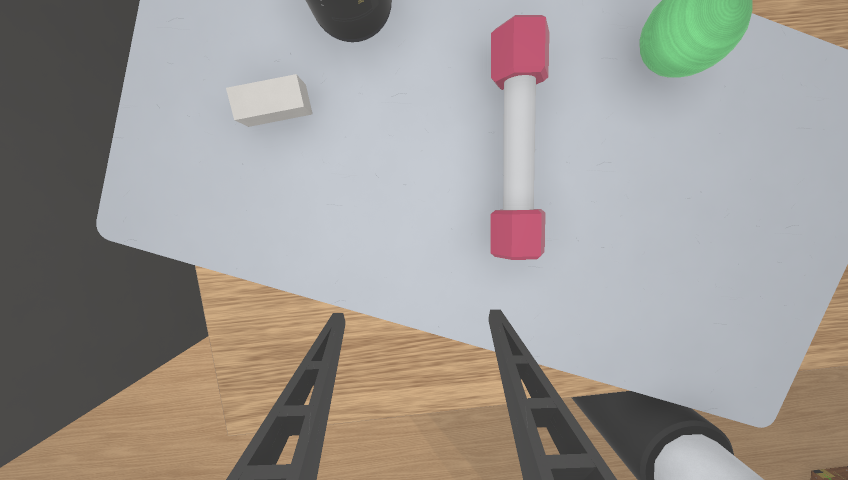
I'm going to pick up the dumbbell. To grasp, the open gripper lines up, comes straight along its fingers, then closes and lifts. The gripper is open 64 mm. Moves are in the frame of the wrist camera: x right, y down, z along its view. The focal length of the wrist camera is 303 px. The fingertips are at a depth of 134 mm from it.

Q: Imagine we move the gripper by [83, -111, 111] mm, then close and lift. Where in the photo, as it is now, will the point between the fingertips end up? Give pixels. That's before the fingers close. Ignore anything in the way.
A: [522, 145]

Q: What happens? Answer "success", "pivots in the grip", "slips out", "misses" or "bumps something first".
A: success
